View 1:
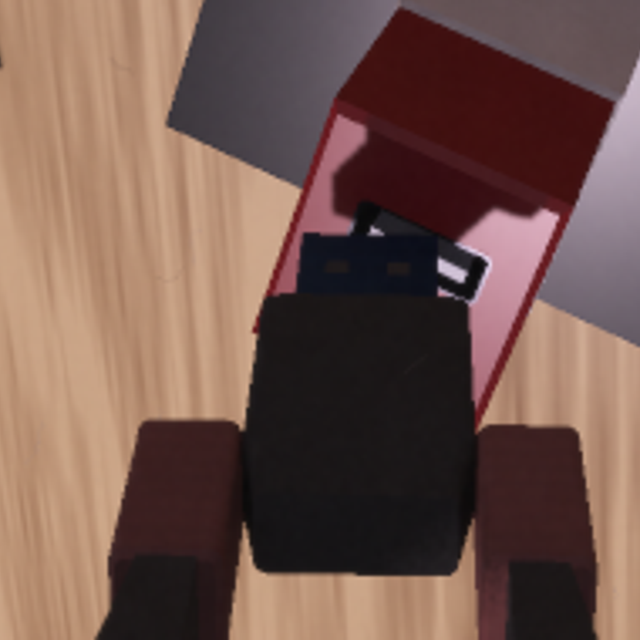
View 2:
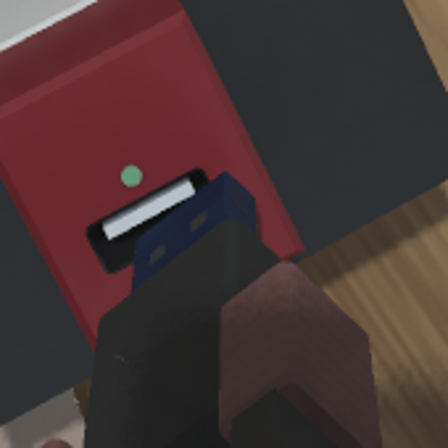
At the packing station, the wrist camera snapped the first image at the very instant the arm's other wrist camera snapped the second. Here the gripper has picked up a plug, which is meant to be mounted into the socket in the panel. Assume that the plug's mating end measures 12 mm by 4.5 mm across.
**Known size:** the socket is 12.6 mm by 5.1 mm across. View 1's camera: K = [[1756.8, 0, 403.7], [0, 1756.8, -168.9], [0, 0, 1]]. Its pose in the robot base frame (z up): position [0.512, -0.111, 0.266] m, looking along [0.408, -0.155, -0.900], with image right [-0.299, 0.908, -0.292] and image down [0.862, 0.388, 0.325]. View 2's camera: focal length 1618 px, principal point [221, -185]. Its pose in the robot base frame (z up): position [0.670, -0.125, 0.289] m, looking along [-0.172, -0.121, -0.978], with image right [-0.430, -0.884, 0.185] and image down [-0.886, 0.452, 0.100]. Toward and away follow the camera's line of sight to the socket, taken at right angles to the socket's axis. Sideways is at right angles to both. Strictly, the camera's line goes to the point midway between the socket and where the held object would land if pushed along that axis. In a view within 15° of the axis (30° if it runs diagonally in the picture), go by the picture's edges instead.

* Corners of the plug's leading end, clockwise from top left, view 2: [134, 240], [225, 167], [257, 198], [166, 270]
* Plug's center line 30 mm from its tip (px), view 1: [358, 479]
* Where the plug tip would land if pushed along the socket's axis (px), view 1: [382, 232]
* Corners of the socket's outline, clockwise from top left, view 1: [362, 201], [489, 260], [472, 303], [347, 244]
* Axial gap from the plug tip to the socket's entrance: 3.8 mm
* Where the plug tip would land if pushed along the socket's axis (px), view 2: [189, 206]
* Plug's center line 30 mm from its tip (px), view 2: [187, 428]
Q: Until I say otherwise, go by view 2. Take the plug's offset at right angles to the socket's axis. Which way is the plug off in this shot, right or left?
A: It's off to the right.
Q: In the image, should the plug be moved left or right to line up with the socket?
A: Left
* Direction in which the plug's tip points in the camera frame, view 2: [0.01, -0.32, 0.95]
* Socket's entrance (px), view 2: [154, 220]
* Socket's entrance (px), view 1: [417, 252]
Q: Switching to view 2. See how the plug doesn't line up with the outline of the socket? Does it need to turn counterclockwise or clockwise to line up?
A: clockwise
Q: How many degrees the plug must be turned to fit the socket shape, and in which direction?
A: 18° clockwise
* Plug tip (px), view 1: [369, 254]
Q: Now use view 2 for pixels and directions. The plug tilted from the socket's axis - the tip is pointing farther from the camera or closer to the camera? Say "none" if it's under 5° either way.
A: Closer
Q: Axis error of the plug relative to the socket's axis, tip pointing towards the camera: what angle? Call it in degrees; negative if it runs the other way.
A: 7
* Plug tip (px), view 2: [195, 219]
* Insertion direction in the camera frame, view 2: [-0.18, -0.10, 0.98]
